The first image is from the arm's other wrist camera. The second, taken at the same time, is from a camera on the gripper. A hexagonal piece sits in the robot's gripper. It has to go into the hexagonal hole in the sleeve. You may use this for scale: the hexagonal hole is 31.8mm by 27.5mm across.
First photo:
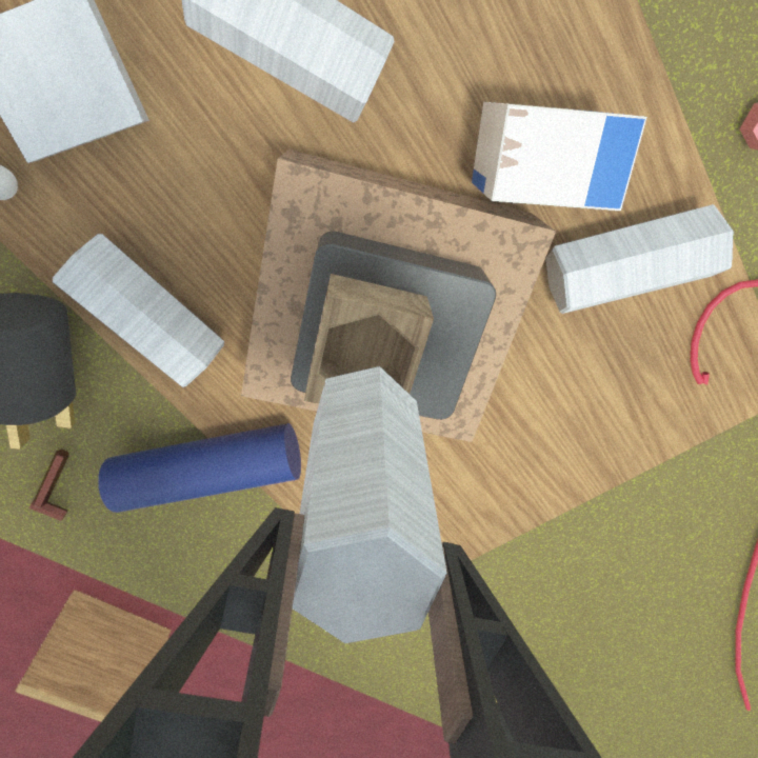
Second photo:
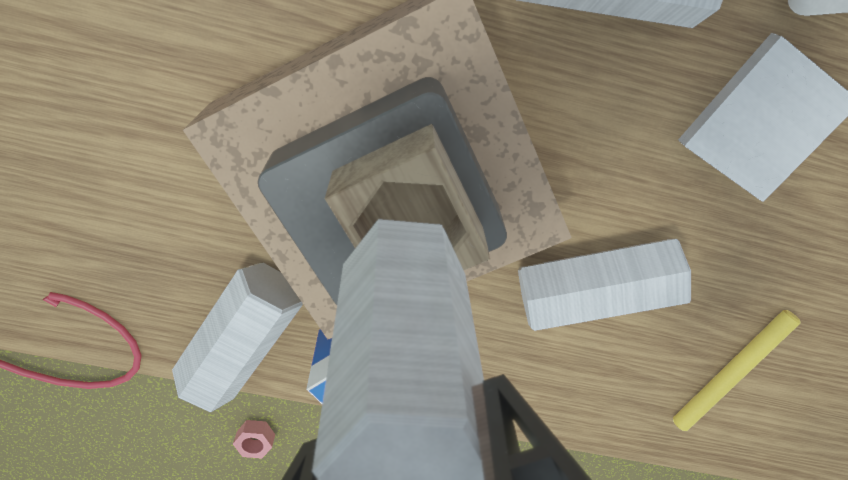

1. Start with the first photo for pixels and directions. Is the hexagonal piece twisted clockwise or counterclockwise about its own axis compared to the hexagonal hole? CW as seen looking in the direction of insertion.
Clockwise
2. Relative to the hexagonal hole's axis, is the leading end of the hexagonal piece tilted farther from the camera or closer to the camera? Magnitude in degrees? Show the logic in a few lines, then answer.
If it were straight, the hexagonal piece would be seen about 31° from end-on
It's seen about 30° from end-on
Its tail end leans 31 - 30 = 1° closer to the camera, so its leading end points farther from the camera
=> 1° farther
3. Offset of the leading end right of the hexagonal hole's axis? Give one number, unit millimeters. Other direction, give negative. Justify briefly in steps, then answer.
Leading end at [364, 410], hexagonal hole at [366, 361]
Gap along the axis ≈ 24.5 mm
Pushed straight in, it lands at [364, 370]
Its miss has a component of 2.2 px left
Scale that way ≈ 3.17 px/mm
Offset = 2.2 / 3.17 = 0.7 mm
=> -0.7
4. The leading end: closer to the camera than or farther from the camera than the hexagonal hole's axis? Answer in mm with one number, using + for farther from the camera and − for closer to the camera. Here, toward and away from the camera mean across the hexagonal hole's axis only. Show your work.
The first photo: leading end at [364, 410], hexagonal hole at [366, 361]
The second photo: leading end at [404, 266], hexagonal hole at [410, 230]
Let g be the gap along the axis, d the offset away from the first photo's camera, and s the offset to the right in the first photo
s ≈ -0.7 mm
In the first photo it looks 13.6 mm out along the axis: 0.44 g + 0.9 d = 13.6
In the second photo it looks 8.8 mm out along the axis: 0.46 g - 0.69 d + 0.57 s = 8.8
Solving: g = 24.6 mm, d = 3.1 mm
=> +3.1
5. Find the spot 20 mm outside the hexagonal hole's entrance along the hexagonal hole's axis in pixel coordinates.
[366, 393]
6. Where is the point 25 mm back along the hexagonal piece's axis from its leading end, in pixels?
[364, 464]
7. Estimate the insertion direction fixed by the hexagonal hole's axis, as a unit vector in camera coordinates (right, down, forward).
[-0.02, -0.47, 0.88]
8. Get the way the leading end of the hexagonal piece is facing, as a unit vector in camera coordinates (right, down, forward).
[-0.03, -0.45, 0.89]
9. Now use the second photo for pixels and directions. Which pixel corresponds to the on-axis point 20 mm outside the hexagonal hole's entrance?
[410, 267]
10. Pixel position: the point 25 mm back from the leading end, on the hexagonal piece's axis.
[405, 330]
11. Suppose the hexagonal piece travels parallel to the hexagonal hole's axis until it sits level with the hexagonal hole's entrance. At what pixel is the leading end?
[404, 221]
